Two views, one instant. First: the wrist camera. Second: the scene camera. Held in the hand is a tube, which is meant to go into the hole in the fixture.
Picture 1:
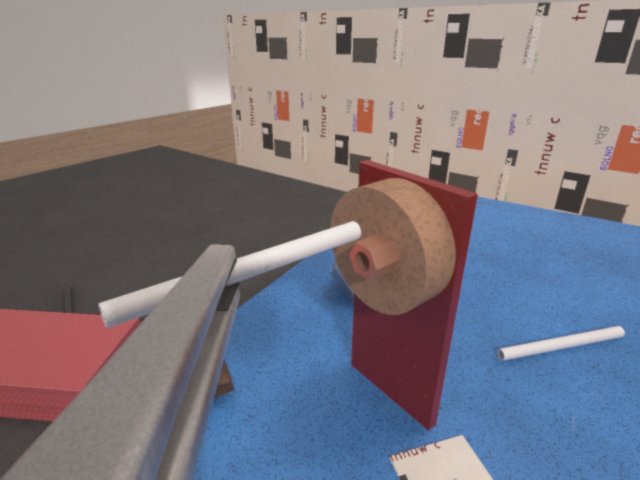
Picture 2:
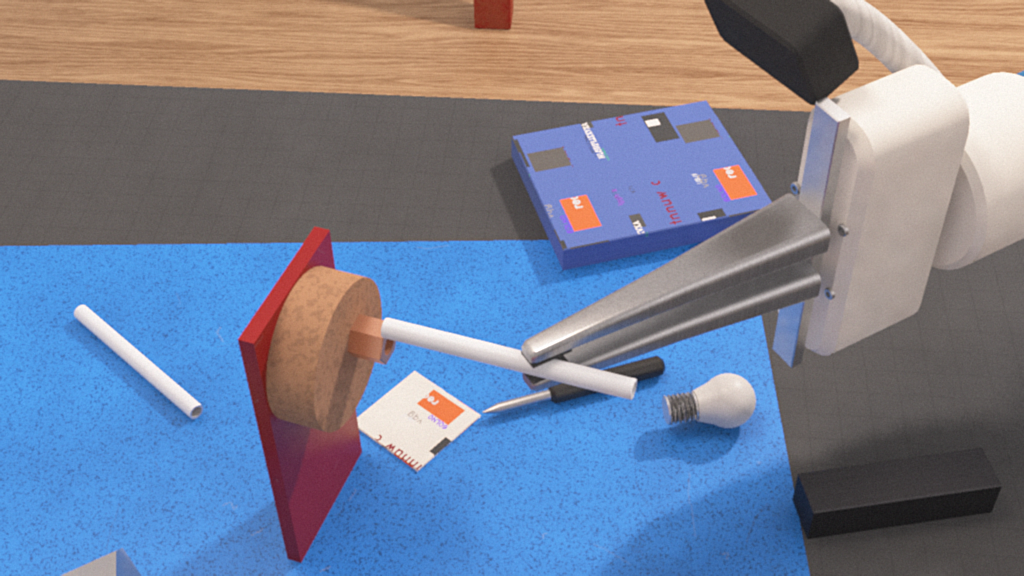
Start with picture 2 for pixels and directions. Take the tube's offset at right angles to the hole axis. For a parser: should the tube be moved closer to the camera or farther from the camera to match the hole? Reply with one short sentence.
It should be moved farther from the camera.
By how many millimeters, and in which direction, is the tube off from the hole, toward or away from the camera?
13 mm toward the camera
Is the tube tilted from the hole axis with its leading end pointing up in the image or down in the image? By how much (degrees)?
0°
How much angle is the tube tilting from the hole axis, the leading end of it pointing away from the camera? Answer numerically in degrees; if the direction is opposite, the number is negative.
1
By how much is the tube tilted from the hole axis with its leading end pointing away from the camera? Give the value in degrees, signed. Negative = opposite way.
1
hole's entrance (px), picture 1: (362, 261)
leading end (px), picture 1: (354, 230)
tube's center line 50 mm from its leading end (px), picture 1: (247, 267)
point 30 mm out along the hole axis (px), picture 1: (305, 286)
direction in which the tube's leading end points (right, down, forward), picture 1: [0.79, -0.27, 0.55]
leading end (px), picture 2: (385, 327)
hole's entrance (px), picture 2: (389, 343)
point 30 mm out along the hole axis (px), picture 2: (462, 362)
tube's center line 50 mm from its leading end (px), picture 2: (511, 359)
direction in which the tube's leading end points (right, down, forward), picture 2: [-0.94, -0.22, 0.26]
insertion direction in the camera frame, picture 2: [-0.94, -0.22, 0.25]
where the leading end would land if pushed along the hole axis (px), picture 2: (382, 327)
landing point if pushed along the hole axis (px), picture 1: (356, 229)
